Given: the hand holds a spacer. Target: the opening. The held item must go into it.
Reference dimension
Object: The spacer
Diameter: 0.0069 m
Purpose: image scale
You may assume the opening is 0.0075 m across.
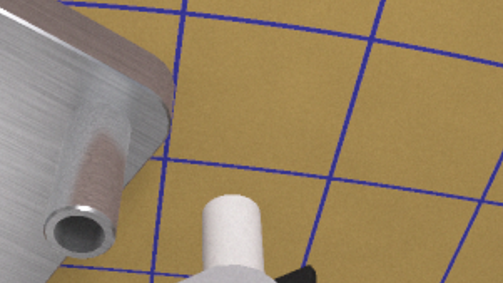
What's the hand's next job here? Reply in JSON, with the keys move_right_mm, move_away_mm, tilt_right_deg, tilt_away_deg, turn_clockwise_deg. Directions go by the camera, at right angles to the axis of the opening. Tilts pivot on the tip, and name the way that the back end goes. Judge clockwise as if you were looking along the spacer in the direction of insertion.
{"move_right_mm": -19.5, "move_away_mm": 18.4, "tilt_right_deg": -2, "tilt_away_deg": -3, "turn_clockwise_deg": 0}
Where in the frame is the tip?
(231, 215)
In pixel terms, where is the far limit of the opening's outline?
(78, 252)
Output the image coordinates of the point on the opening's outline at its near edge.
(79, 215)
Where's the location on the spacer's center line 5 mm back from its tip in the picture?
(232, 246)
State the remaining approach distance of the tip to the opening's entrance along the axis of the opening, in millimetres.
13.0 mm
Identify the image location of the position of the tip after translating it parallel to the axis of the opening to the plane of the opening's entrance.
(231, 148)
